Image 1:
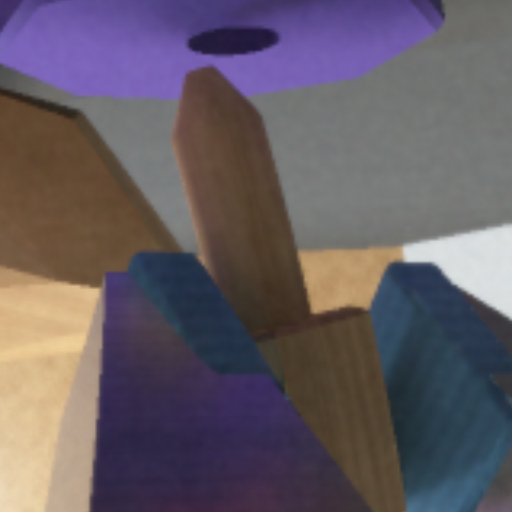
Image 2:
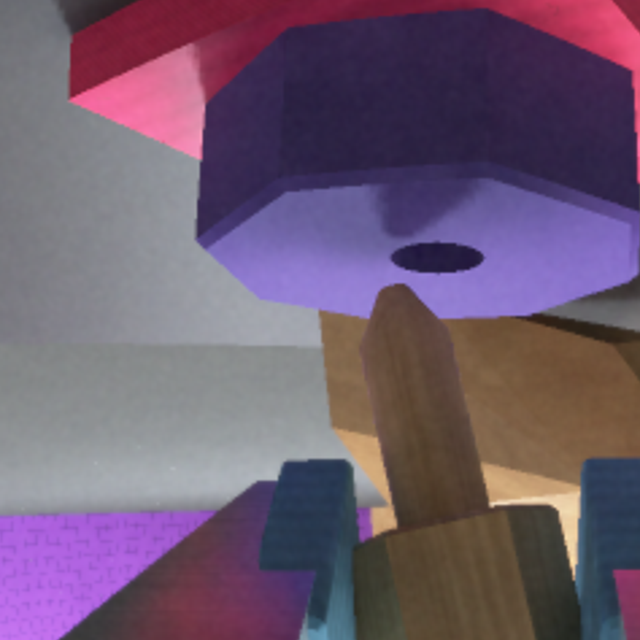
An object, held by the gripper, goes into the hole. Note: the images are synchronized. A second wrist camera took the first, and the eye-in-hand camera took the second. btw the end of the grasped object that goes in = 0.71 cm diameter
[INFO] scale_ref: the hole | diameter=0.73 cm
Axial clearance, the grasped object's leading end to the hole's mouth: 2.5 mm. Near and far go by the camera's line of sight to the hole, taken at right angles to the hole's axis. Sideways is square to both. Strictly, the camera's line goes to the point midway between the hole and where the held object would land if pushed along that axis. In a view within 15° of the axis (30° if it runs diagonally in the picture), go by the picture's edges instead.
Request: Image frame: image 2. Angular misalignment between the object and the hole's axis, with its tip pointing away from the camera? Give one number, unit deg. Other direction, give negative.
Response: 1

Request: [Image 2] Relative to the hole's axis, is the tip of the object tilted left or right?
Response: Left

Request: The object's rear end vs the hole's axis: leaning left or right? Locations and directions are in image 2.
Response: Right
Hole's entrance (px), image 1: (233, 41)
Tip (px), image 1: (199, 70)
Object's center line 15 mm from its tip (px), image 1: (254, 273)
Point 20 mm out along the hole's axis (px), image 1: (256, 313)
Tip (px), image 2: (392, 289)
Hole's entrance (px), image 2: (437, 258)
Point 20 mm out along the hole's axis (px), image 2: (436, 513)
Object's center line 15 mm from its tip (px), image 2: (434, 476)
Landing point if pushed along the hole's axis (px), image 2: (393, 258)
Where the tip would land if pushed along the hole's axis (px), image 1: (195, 37)

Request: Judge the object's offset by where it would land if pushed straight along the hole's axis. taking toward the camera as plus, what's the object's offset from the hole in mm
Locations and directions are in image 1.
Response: +1.9 mm

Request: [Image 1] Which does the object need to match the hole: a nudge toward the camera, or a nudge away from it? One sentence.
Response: It needs a nudge away from the camera.

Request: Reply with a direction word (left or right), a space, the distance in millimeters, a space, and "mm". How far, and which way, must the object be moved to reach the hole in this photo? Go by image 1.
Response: right 2.8 mm

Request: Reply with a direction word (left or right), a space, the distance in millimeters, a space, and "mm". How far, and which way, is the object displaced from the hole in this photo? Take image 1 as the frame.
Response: left 2.8 mm
